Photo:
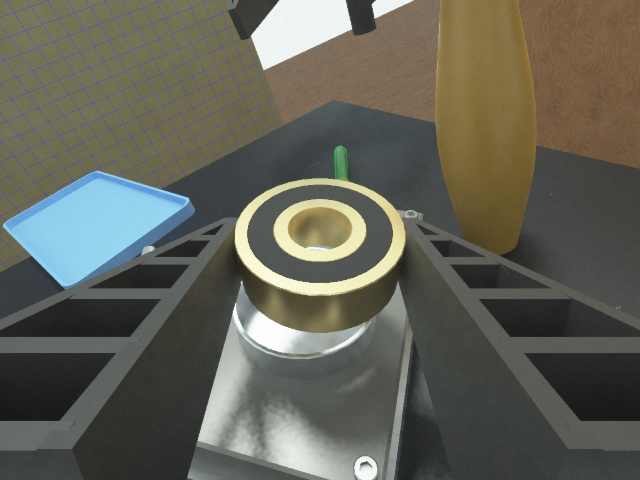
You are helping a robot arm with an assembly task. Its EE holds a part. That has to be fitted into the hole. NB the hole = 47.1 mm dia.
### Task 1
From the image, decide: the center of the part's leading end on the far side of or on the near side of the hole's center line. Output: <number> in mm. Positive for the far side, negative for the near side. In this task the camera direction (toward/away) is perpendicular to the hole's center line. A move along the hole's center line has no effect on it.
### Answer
-6.6
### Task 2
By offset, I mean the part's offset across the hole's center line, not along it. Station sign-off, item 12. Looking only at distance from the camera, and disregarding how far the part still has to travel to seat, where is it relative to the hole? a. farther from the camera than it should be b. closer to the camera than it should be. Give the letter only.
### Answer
b
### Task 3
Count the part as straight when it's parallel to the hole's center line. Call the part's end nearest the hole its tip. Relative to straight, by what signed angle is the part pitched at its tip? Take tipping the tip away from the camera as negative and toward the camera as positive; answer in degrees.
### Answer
-3°
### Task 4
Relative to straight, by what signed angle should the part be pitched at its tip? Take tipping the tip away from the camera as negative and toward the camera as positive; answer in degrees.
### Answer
+3°
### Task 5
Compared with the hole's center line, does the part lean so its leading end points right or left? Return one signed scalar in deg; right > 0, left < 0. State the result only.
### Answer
-2
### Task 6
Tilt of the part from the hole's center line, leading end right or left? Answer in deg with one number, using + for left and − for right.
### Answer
2
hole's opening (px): (304, 294)
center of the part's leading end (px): (320, 266)
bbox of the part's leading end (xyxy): [241, 216, 398, 332]
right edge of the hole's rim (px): (371, 289)
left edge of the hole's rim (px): (235, 300)
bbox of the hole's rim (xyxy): [235, 249, 372, 353]
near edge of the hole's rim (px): (307, 353)
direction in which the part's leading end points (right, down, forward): [0.00, 0.72, 0.69]
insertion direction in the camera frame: [0.04, 0.75, 0.66]
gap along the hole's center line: 19.7 mm
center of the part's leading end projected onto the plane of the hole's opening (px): (322, 308)
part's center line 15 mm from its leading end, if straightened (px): (317, 227)
